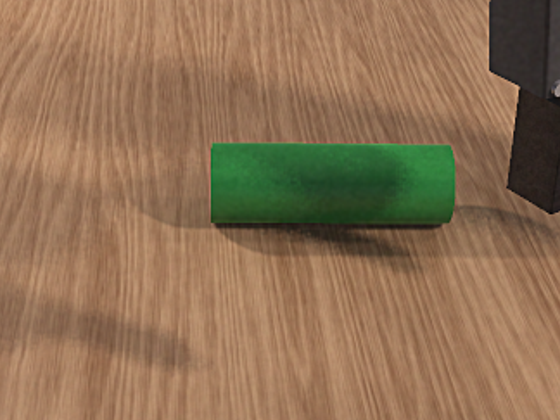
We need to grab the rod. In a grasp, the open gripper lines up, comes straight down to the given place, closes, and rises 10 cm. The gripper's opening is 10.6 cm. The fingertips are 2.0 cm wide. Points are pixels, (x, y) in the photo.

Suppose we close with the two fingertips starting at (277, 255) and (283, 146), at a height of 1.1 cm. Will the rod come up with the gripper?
Yes.
